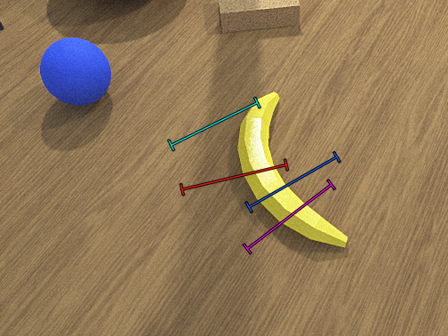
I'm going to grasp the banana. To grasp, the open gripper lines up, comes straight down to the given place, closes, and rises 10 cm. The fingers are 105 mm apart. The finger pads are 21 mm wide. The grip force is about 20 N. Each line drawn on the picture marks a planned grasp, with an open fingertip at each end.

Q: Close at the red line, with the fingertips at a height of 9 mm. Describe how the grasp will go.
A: It's held firmly, and lifts cleanly.
